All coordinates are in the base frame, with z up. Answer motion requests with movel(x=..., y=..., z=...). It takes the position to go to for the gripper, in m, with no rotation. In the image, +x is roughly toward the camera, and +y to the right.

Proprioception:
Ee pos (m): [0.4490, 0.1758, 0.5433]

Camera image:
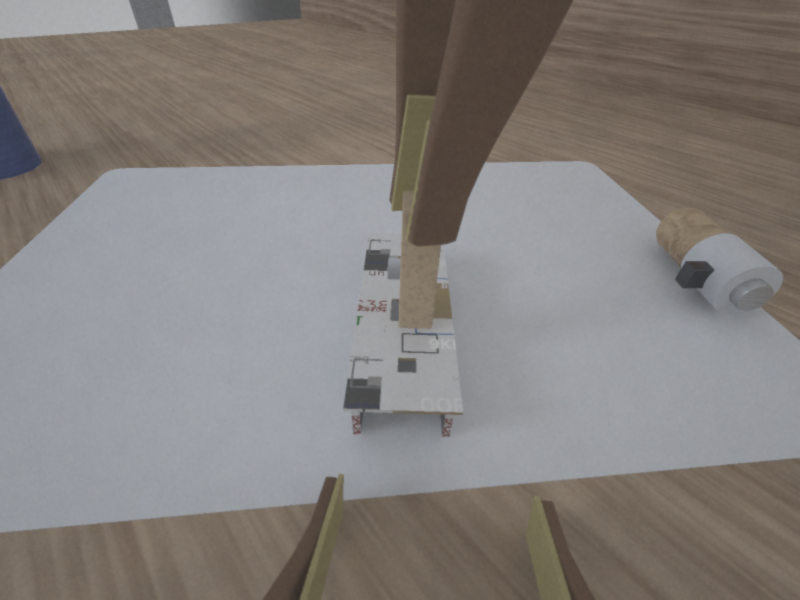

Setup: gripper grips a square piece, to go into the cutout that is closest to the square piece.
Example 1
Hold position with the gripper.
movel(x=0.4490, y=0.1758, z=0.5433)
